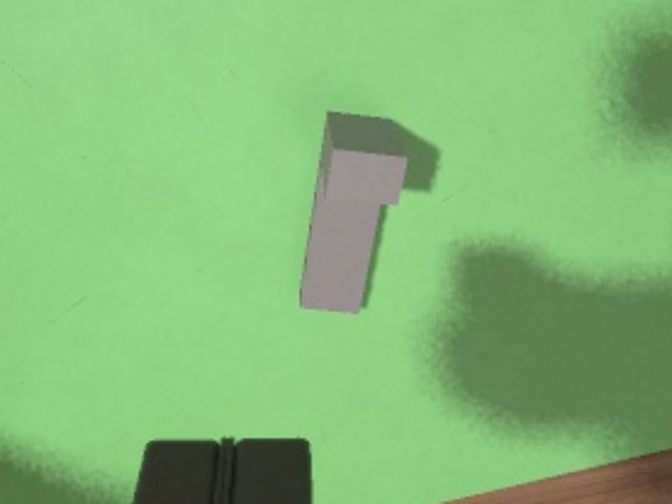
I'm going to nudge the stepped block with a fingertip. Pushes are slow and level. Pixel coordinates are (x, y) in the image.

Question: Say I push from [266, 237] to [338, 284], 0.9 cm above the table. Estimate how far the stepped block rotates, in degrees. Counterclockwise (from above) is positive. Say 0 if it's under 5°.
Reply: 32
